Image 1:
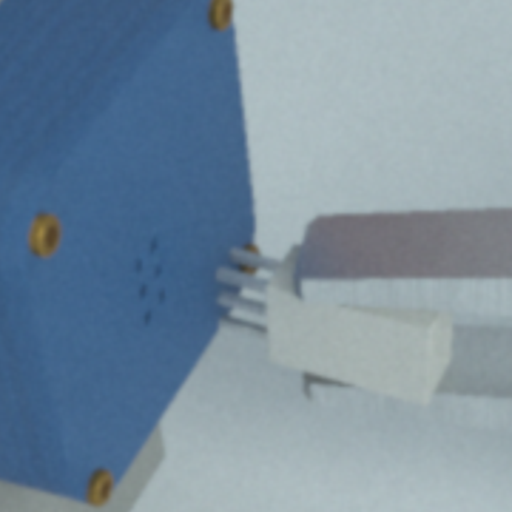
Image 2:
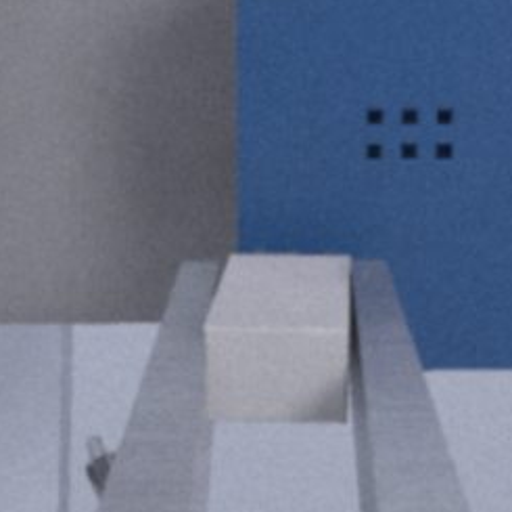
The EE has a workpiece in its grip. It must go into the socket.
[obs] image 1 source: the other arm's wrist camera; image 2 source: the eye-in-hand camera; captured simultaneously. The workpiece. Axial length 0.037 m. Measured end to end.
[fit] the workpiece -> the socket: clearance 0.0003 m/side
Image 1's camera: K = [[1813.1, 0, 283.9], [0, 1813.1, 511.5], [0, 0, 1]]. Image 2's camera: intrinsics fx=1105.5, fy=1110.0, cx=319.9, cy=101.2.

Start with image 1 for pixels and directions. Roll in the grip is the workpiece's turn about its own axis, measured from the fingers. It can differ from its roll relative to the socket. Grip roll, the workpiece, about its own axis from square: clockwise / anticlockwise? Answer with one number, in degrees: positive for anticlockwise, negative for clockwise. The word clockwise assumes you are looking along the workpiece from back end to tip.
0

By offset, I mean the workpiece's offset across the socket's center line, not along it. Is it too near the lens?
No

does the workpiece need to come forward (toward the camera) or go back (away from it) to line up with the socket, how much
forward, 25.9 mm

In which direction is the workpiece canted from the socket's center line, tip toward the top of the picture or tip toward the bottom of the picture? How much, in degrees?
Up, 3 deg

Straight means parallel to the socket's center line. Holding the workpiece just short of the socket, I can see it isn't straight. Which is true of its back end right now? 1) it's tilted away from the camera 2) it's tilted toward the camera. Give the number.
1
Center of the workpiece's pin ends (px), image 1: (226, 287)
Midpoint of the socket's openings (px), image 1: (152, 281)
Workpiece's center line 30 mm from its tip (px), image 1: (397, 334)
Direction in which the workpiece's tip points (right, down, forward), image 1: [-0.92, -0.29, 0.27]
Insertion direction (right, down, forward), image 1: [-0.92, -0.24, 0.32]
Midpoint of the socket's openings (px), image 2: (409, 135)
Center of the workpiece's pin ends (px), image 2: (294, 272)
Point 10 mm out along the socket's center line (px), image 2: (417, 150)
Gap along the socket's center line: 1.5 mm
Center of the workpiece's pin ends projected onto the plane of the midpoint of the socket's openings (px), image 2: (294, 268)
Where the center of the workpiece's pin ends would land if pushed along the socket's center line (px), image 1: (218, 285)

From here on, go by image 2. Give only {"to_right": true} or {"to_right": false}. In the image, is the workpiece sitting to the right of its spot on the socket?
{"to_right": false}

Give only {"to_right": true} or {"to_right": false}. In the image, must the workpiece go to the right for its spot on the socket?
{"to_right": true}
